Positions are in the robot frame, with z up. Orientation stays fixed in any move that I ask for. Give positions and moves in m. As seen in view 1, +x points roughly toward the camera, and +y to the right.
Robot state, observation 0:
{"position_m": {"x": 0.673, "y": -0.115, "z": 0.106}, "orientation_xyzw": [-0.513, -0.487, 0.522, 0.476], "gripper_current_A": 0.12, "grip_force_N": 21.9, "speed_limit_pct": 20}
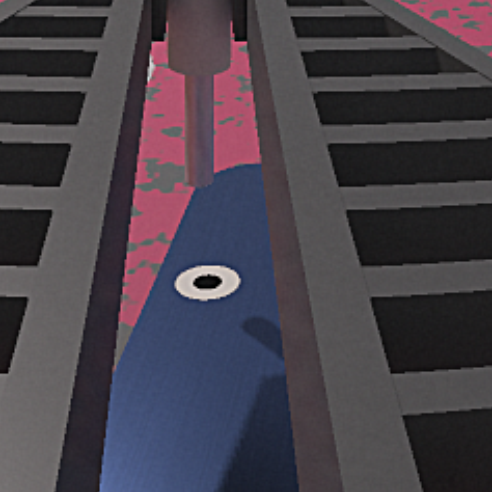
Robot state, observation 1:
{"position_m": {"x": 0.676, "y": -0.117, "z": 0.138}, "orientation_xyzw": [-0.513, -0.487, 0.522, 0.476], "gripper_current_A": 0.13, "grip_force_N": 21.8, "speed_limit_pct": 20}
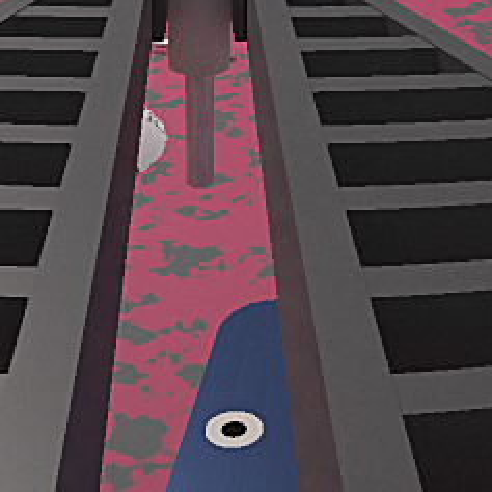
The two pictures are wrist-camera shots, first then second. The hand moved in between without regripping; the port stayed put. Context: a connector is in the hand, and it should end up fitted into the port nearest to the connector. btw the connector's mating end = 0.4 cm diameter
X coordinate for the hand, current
0.676 m
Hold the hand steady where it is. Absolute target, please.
{"x": 0.676, "y": -0.117, "z": 0.138}
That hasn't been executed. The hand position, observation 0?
{"x": 0.673, "y": -0.115, "z": 0.106}
